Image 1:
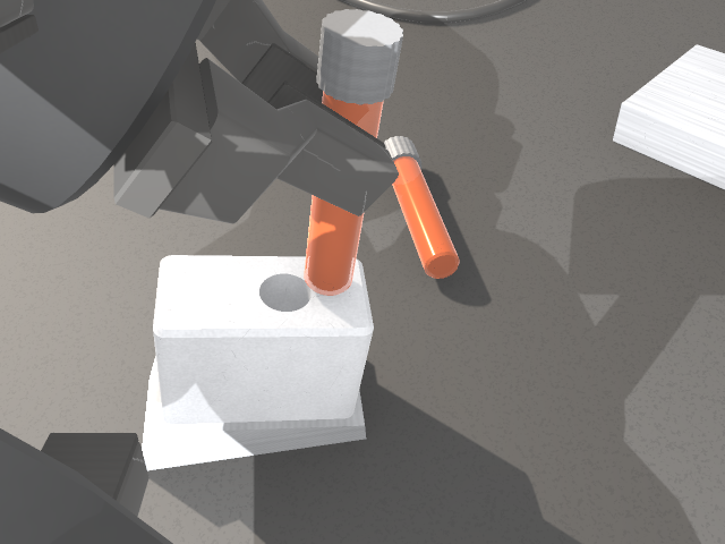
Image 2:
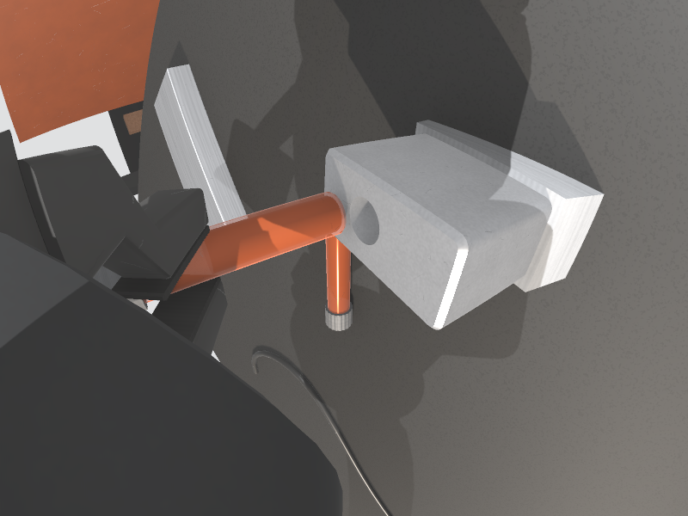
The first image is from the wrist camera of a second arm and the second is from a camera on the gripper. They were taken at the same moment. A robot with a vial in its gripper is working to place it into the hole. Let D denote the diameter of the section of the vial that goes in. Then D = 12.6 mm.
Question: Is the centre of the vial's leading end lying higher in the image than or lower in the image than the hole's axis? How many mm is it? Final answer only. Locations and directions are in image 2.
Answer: 4.6 mm higher
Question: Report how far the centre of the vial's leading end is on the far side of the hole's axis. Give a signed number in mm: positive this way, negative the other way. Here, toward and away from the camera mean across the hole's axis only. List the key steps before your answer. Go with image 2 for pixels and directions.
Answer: Image 2: leading end at [335, 212], hole at [363, 221]
Image 1: leading end at [327, 279], hole at [285, 292]
Let g be the gap along the axis, d the offset away from image 2's camera, and s the offset downward in image 2
s ≈ -4.6 mm
In image 2 it looks 7.0 mm out along the axis: 0.85 g + 0.53 d + 0.02 s = 7.0
In image 1 it looks 10.6 mm across the axis (right is positive): 0.72 d - 0.7 s = 10.6
Solving: g = 2.0 mm, d = 10.2 mm
So: 10.2
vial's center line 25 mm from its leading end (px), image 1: [338, 204]
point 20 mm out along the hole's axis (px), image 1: [290, 234]
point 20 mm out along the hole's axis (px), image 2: [295, 242]
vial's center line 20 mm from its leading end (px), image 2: [270, 232]
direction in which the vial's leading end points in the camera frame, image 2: [0.83, -0.31, 0.47]
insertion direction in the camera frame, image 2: [0.83, -0.30, 0.47]
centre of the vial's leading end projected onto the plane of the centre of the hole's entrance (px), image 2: [340, 210]
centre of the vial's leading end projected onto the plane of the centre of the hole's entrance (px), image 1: [327, 284]
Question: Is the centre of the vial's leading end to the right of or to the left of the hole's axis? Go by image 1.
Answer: right
